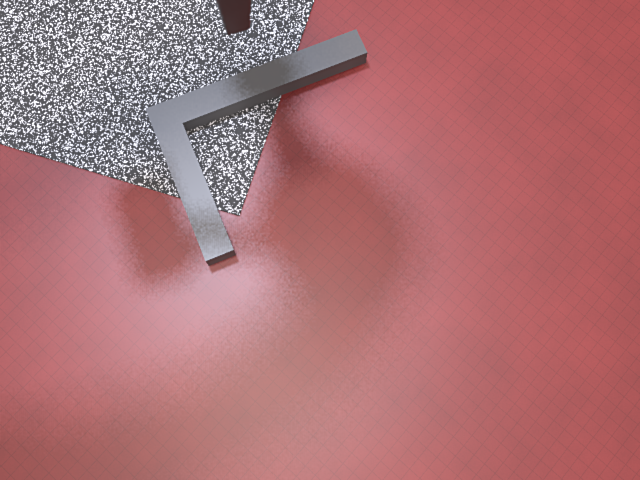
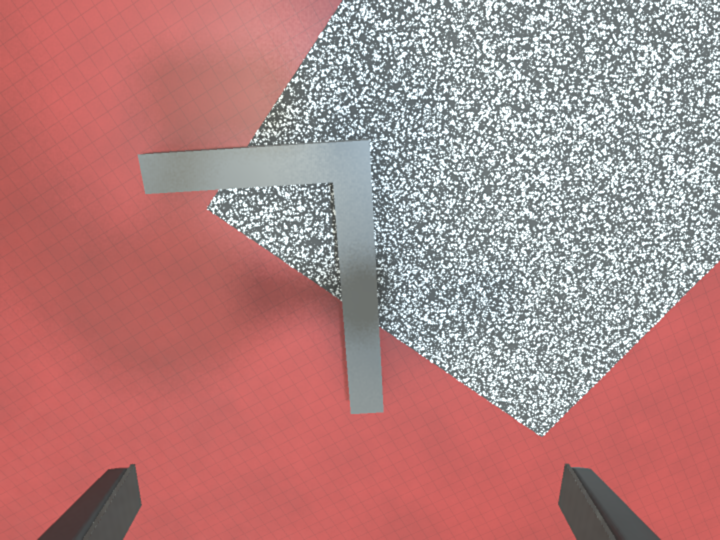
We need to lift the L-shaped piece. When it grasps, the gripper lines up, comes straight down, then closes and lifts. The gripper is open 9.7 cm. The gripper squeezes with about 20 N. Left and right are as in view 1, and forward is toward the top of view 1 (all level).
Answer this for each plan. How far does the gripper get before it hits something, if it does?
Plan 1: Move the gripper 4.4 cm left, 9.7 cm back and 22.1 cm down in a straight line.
About 19.0 cm
